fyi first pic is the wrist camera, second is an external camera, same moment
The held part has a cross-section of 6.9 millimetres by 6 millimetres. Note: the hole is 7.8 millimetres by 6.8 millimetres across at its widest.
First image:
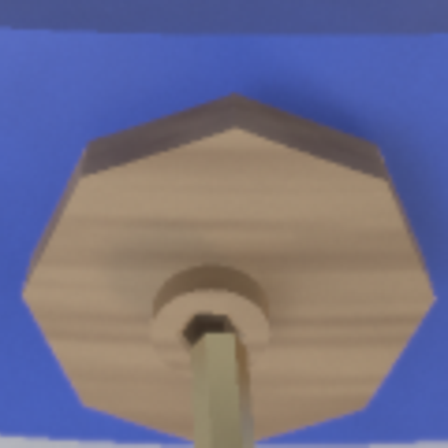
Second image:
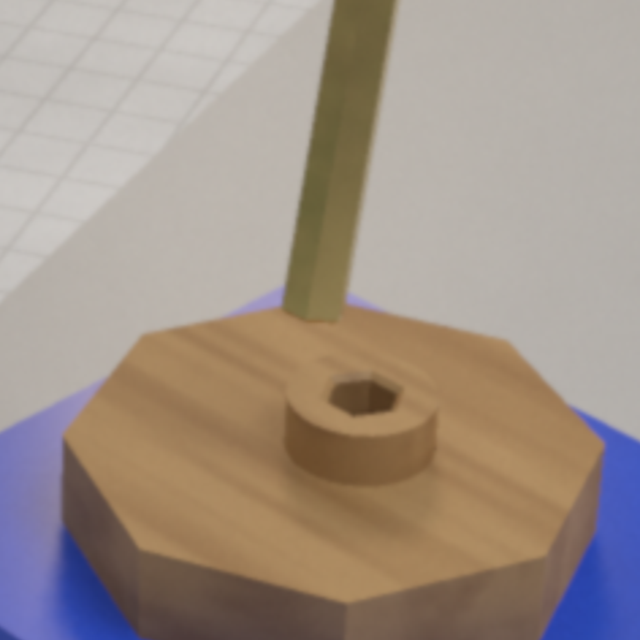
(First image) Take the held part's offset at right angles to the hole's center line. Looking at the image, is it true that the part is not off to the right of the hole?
No

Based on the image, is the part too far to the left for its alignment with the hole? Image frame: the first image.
No

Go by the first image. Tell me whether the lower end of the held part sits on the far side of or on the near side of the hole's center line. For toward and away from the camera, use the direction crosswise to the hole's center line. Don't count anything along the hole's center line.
Near side

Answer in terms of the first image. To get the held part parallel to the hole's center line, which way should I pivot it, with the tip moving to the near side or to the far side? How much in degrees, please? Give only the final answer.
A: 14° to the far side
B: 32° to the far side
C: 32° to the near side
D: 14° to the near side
A

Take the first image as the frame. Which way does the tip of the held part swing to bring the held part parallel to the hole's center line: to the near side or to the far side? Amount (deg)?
14° to the far side

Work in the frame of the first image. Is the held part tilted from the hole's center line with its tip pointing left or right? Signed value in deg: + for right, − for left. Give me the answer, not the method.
-3

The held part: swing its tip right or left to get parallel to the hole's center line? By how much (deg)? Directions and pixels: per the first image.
3° right
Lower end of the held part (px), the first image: (218, 345)
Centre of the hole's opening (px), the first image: (210, 335)
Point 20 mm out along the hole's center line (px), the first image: (208, 426)
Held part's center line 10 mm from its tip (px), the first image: (222, 407)
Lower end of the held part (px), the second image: (312, 313)
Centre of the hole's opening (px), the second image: (362, 393)
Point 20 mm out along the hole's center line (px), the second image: (372, 225)
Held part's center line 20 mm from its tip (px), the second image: (345, 124)
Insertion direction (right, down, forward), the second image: [-0.01, 0.88, 0.48]
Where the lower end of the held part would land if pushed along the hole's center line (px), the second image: (307, 416)
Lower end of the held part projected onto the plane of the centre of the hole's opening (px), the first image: (219, 292)

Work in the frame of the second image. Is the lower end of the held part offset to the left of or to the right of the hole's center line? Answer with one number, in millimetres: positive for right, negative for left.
-5.5
